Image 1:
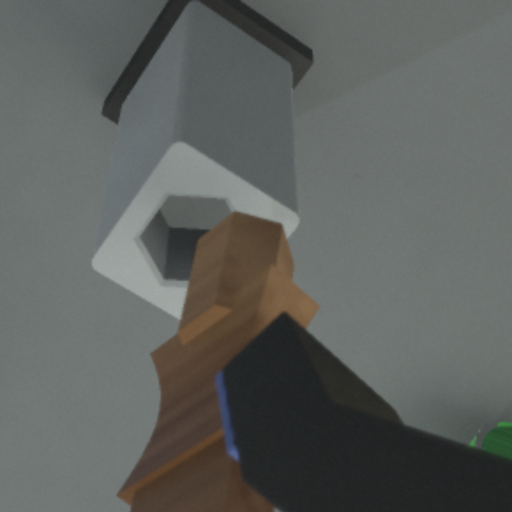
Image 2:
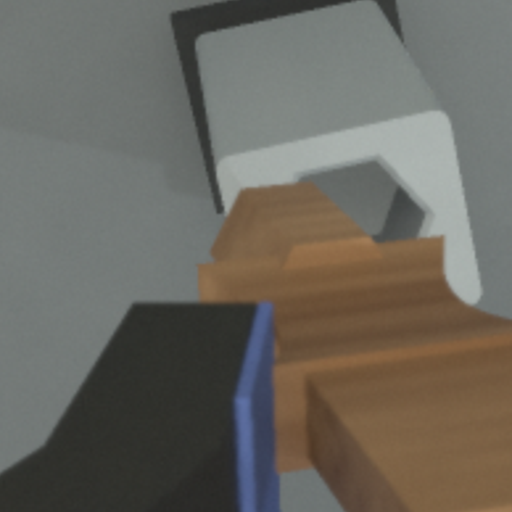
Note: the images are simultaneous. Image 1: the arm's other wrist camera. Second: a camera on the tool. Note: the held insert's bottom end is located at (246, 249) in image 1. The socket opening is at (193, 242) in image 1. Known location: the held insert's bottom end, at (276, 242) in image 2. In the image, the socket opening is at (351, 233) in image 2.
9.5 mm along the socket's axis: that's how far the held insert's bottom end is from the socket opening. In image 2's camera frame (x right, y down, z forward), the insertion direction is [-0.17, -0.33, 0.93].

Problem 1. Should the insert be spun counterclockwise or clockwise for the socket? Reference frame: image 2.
Counterclockwise

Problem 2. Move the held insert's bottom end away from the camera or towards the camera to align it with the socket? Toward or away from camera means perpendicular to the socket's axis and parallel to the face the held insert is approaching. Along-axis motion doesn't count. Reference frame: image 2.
Away

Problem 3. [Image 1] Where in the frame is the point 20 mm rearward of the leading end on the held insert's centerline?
(229, 343)

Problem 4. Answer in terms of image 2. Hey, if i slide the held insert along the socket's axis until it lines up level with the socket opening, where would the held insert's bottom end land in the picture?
(269, 212)

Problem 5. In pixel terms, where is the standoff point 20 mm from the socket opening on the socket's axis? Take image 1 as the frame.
(187, 313)

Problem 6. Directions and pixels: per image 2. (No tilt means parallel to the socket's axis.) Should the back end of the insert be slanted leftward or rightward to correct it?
It should be slanted leftward.

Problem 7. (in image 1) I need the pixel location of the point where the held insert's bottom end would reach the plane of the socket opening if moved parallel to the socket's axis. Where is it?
(247, 217)

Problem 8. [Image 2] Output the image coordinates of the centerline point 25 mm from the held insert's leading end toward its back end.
(348, 322)

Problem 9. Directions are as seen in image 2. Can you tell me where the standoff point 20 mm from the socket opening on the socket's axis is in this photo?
(376, 300)

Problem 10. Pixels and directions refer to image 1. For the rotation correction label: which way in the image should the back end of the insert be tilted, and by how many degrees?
Right, 6°

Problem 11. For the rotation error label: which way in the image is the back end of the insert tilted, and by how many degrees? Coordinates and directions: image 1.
Left, 6°

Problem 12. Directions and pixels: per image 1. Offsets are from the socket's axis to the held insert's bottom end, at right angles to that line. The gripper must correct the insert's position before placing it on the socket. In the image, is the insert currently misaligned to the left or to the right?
To the right
